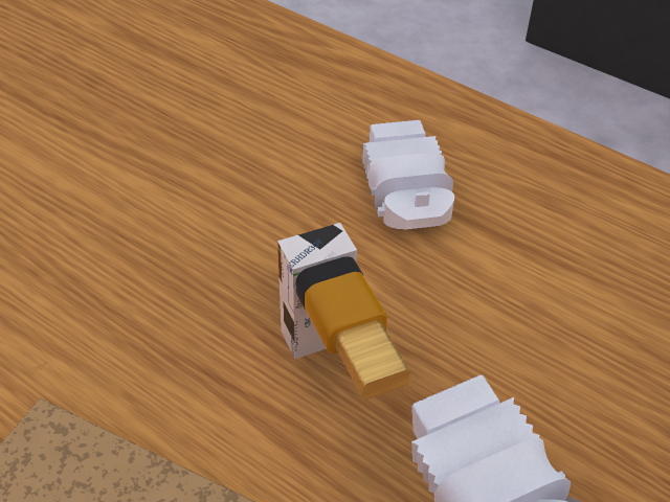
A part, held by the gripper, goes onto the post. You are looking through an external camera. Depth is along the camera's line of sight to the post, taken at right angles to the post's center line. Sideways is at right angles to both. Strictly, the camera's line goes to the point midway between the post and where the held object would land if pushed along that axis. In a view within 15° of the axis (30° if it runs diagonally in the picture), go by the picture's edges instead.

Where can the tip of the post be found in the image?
[386, 384]
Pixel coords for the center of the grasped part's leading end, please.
[447, 403]
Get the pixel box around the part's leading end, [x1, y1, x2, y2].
[411, 373, 483, 432]
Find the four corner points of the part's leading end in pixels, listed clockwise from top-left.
[411, 403], [483, 373], [481, 402], [412, 432]
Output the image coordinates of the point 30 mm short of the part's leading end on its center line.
[500, 492]
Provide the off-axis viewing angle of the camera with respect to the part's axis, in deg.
63°
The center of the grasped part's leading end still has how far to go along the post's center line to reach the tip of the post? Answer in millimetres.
17 mm
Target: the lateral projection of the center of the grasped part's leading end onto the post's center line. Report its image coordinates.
[412, 431]
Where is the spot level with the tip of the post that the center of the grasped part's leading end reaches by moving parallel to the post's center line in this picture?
[419, 357]
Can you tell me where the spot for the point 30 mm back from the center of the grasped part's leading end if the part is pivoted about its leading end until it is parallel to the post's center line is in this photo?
[501, 491]
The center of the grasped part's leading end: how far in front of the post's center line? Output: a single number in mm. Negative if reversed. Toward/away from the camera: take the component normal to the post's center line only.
+4
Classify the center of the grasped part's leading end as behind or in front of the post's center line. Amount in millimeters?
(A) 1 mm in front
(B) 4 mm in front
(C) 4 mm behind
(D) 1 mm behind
B
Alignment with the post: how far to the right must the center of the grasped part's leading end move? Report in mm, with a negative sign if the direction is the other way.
-13
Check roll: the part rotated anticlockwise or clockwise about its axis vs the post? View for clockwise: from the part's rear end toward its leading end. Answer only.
anticlockwise
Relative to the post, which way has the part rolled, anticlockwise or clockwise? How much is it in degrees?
anticlockwise, 7°
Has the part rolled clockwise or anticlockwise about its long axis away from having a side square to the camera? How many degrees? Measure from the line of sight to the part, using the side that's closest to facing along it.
clockwise, 16°
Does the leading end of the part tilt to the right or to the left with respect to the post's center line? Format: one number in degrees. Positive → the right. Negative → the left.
0
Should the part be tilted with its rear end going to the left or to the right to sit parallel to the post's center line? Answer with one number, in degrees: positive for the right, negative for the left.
0
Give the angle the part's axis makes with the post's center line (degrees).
0°
